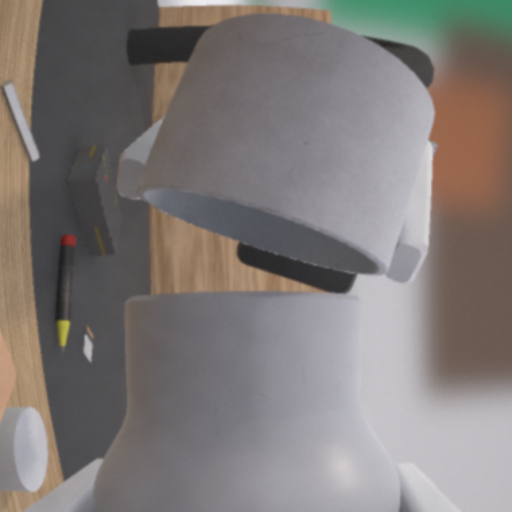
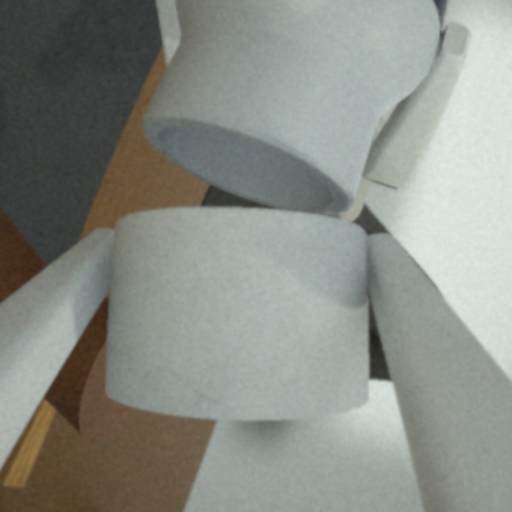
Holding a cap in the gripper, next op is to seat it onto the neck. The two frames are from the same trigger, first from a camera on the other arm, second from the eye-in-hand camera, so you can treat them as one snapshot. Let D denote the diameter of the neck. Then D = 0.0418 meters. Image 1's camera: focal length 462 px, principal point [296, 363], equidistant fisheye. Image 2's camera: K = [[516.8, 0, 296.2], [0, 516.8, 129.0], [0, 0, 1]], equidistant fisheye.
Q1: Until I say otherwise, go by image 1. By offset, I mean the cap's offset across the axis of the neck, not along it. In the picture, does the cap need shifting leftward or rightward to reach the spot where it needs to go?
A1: It needs shifting leftward.
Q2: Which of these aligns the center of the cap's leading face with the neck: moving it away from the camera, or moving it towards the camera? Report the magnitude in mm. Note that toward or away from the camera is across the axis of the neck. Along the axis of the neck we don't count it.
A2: 3 mm away
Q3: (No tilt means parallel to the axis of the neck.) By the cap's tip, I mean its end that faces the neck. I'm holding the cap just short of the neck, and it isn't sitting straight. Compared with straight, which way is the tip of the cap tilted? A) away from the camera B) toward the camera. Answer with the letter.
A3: A
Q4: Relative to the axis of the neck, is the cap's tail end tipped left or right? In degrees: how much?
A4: 18.0 degrees right
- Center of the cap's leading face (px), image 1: [260, 234]
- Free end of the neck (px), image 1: [243, 297]
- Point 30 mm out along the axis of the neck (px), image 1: [245, 138]
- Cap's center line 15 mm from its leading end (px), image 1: [287, 156]
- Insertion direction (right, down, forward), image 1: [0.00, 0.99, 0.11]
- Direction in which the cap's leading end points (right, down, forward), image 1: [-0.31, 0.95, 0.10]
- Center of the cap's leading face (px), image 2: [240, 235]
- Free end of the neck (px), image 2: [243, 172]
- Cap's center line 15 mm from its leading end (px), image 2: [238, 317]
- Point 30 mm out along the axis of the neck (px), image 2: [185, 326]
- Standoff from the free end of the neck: 11 mm
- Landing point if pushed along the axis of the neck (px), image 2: [260, 181]
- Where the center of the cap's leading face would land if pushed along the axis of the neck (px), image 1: [260, 296]
